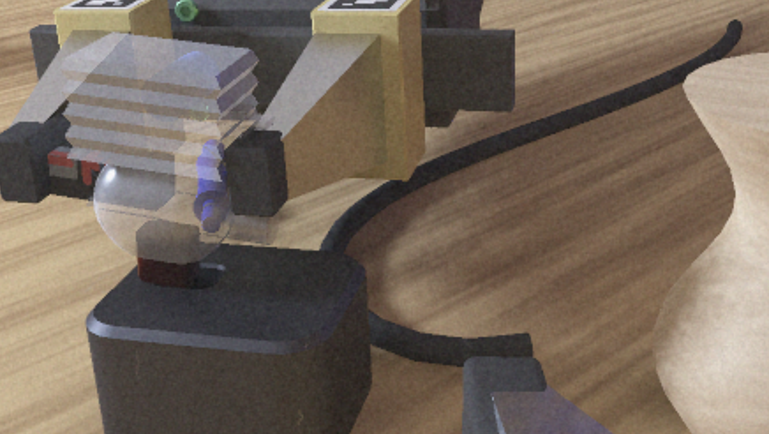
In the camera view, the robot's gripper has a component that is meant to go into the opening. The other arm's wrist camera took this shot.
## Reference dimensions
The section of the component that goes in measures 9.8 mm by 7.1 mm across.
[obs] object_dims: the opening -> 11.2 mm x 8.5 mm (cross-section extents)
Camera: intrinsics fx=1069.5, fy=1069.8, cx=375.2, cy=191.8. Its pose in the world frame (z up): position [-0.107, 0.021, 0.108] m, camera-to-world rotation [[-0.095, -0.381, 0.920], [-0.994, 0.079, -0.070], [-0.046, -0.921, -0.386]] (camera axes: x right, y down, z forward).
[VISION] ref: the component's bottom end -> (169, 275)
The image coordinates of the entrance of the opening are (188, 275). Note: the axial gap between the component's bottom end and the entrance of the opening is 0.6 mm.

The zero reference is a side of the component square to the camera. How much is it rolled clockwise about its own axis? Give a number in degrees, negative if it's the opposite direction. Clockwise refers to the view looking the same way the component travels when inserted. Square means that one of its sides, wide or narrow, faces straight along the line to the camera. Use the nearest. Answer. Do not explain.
26
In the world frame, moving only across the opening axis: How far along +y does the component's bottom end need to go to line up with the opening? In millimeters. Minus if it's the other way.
-3.2
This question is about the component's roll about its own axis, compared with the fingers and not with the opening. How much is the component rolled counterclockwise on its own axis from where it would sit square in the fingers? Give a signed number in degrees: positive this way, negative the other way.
0
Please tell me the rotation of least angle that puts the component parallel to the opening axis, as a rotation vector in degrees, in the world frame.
[-5, 2, 0]
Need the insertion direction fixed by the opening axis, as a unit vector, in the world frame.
[0.00, 0.00, -1.00]
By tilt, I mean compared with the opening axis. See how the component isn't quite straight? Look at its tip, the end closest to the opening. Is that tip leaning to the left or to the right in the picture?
Left
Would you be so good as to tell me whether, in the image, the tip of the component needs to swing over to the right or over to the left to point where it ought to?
It needs to swing 5° over to the right.
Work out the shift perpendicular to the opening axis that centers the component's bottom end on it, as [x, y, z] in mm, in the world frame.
[0.9, -3.2, 0.0]
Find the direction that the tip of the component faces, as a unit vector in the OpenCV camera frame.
[-0.05, 0.91, 0.41]
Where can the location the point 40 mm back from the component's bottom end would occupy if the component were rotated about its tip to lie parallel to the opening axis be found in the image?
(139, 51)
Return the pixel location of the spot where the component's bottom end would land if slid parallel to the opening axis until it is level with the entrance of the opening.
(169, 278)
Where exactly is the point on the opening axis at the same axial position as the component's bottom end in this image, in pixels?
(188, 271)
